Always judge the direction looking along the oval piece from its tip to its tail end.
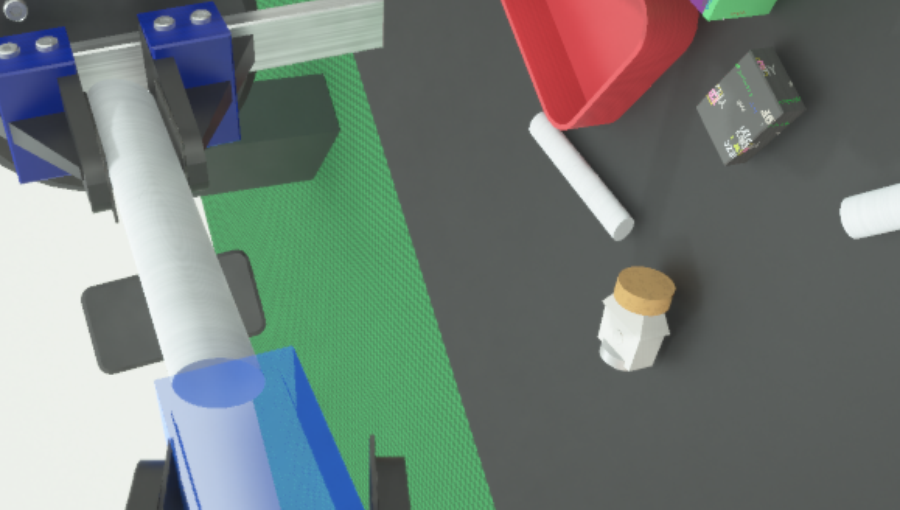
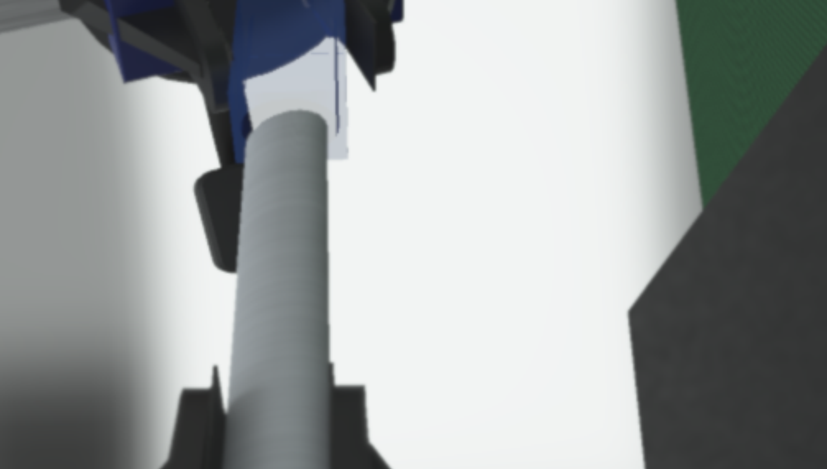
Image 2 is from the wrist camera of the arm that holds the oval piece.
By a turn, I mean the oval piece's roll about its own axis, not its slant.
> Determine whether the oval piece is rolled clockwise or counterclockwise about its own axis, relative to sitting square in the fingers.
clockwise
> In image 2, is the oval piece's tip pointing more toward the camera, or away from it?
away
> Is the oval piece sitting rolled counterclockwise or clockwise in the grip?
clockwise
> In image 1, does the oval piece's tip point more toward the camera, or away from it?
toward
